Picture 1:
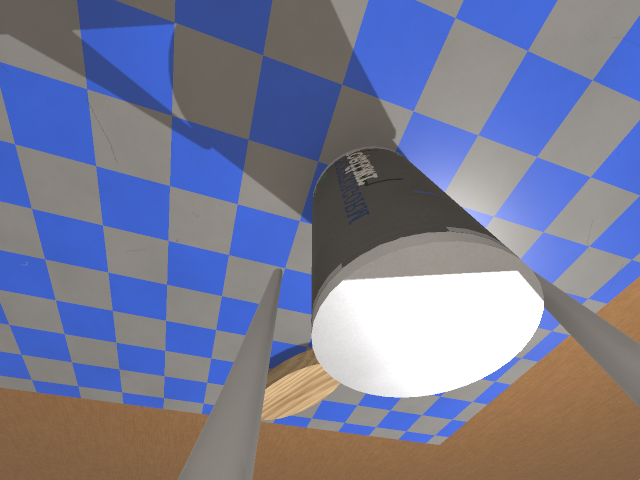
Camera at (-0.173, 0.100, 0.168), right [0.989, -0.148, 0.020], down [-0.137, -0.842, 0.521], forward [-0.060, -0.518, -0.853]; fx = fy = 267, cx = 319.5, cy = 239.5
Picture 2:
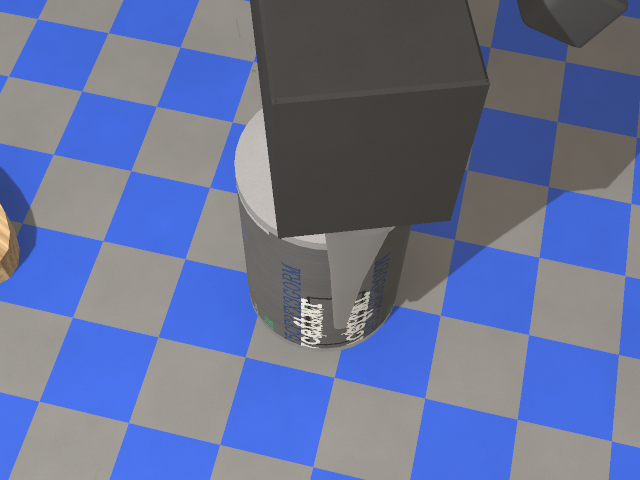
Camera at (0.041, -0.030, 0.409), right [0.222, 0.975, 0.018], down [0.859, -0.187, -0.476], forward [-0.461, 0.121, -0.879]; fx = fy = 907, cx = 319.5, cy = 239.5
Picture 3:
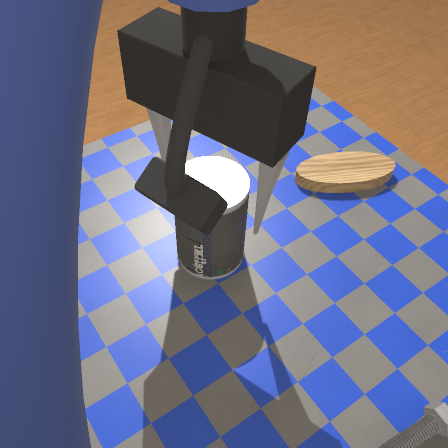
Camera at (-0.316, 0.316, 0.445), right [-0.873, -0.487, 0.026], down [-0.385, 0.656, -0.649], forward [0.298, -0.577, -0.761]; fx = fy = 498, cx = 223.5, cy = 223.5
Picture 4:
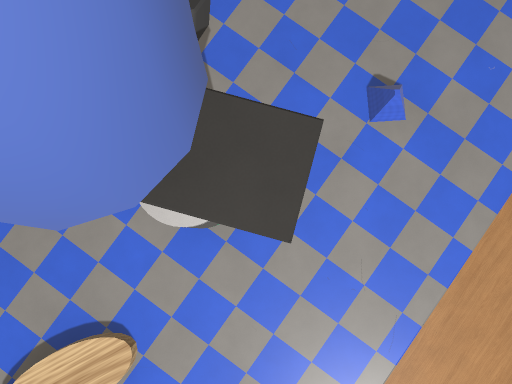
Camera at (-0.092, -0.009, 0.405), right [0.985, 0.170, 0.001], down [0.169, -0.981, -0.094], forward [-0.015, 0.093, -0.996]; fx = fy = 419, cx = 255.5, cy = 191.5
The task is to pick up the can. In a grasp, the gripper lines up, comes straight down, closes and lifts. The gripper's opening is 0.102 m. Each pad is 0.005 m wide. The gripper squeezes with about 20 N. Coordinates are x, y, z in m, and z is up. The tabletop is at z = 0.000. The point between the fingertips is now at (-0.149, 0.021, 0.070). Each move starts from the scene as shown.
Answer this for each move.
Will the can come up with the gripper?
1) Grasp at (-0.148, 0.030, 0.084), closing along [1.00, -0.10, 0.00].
Yes
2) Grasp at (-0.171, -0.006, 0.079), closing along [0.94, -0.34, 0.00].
No
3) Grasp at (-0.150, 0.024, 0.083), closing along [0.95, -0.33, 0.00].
Yes
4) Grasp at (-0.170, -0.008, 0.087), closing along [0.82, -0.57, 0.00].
No
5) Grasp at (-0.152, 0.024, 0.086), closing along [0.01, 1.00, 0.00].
Yes
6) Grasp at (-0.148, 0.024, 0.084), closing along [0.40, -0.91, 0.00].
Yes
